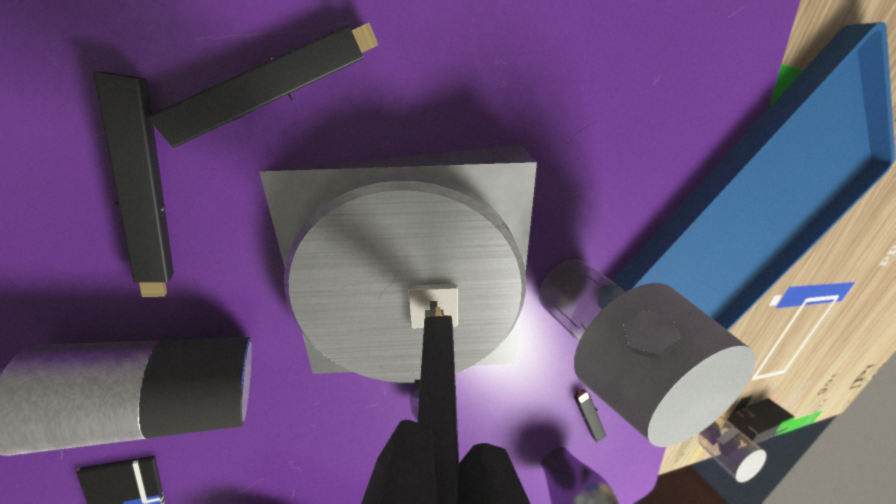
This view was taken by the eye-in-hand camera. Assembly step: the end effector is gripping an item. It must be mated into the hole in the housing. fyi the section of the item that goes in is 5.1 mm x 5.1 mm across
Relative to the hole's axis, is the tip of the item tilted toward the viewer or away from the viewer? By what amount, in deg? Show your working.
Tip at (438, 313)
50 mm back along its center line: (437, 495)
If it were straight, that would be at (449, 494)
The difference has a component of 0.1 px away from the viewer
At about 3.29 px/mm, that's 0.1 / 3.29 = 0.0 mm
Its rear end leans asin(0.0 / 50) = 0° that way
Answer: 0°

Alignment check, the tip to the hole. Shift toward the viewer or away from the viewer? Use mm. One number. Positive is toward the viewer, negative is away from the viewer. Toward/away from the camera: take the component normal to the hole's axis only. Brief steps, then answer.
Tip at (438, 313), hole at (433, 308)
Gap along the axis ≈ 2.5 mm
Pushed straight in, it lands at (438, 308)
Its miss has a component of 0.2 px toward the viewer
Scale that way ≈ 2.68 px/mm
Offset = 0.2 / 2.68 = 0.1 mm
Answer: -0.1

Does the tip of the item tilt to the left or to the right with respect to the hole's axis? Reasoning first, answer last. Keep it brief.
Tip at (438, 313)
50 mm back along its center line: (437, 495)
If it were straight, that would be at (449, 494)
The difference has a component of 12.2 px to the left
At about 5.84 px/mm, that's 12.2 / 5.84 = 2.1 mm
Its rear end leans asin(2.1 / 50) = 2° that way, so its tip points to the right
Answer: right

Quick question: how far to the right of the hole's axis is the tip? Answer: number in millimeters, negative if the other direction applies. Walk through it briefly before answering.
Tip at (438, 313), hole at (433, 308)
Gap along the axis ≈ 2.5 mm
Pushed straight in, it lands at (438, 308)
Its miss has a component of 5.0 px to the right
Scale that way ≈ 3.31 px/mm
Offset = 5.0 / 3.31 = 1.5 mm
Answer: 1.5

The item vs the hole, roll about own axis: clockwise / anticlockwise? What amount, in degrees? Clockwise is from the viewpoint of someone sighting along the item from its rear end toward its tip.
4° anticlockwise
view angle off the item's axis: 38°
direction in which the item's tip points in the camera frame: [0.00, -0.47, 0.88]
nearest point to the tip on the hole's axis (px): (433, 314)
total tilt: 2°
